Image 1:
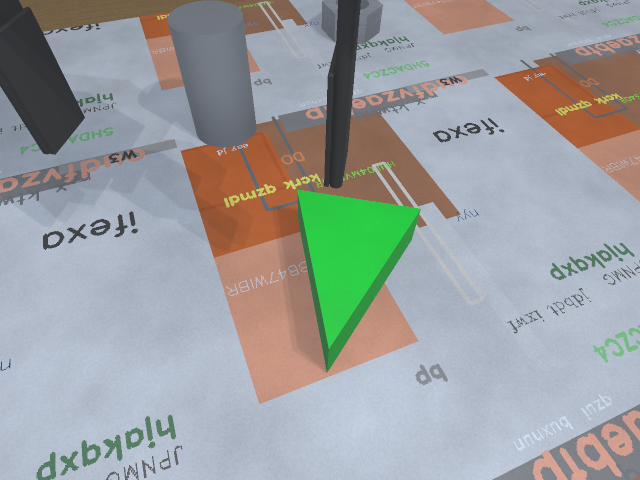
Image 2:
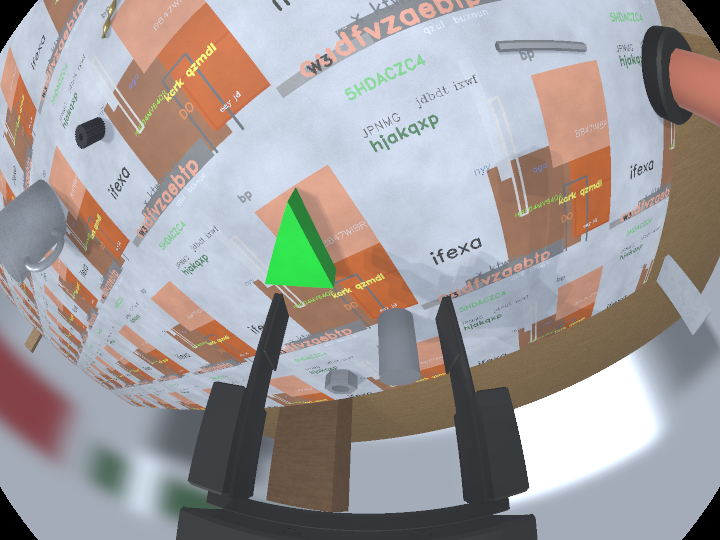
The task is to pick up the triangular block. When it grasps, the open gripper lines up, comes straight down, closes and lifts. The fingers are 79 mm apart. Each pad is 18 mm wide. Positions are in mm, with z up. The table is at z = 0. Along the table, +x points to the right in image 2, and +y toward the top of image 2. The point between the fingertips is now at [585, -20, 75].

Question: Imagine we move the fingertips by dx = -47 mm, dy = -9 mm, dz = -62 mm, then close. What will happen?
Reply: It's held firmly, and lifts cleanly.

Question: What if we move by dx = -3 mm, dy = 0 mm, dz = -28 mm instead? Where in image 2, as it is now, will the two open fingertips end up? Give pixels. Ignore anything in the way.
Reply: [291, 269] and [425, 272]

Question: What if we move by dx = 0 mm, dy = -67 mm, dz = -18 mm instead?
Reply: [309, 345] and [414, 347]

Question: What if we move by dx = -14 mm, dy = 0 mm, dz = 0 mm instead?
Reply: [260, 304] and [411, 308]

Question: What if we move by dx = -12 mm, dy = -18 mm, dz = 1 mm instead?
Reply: [272, 326] and [410, 330]
